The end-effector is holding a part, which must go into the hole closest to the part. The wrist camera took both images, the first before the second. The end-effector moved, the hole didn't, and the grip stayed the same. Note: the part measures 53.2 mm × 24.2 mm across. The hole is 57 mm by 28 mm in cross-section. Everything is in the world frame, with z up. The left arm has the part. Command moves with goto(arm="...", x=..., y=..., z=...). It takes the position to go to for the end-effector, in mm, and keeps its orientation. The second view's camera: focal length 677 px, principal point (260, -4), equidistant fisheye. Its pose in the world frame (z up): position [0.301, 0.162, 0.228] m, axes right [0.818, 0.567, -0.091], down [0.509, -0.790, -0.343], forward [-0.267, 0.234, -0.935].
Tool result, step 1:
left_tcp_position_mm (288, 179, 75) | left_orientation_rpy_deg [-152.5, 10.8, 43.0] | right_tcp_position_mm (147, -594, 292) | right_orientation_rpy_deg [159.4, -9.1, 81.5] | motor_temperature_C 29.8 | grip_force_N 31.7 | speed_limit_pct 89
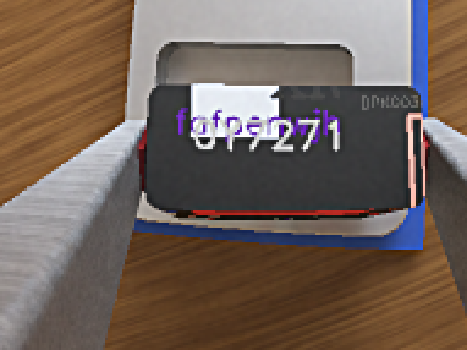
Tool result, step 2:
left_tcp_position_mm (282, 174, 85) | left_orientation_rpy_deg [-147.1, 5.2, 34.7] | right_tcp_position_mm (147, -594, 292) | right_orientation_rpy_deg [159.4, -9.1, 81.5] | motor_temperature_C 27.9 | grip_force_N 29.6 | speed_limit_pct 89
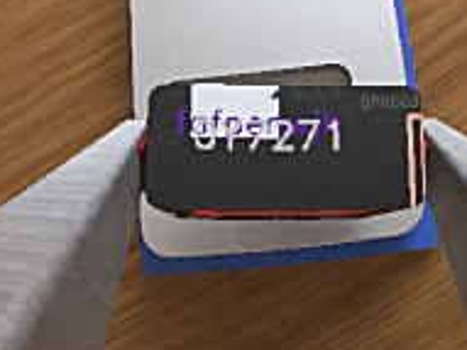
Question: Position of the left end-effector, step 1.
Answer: (288, 179, 75)
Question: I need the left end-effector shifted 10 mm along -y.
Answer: goto(arm="left", x=282, y=164, z=85)
